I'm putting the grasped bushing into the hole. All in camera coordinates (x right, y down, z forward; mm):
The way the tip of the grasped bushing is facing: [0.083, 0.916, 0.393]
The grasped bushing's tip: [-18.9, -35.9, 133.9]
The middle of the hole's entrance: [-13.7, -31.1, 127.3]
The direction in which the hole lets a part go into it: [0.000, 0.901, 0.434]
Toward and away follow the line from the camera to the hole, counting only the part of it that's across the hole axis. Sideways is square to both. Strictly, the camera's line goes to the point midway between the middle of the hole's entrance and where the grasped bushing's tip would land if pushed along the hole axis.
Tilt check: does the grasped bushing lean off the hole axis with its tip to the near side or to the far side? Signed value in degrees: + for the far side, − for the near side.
-3
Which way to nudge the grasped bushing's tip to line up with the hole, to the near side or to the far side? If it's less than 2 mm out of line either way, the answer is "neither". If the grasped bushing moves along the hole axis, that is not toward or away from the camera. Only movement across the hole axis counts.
near side
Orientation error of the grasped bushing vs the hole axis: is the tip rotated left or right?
right
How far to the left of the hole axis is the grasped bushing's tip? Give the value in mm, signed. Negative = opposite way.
4.2
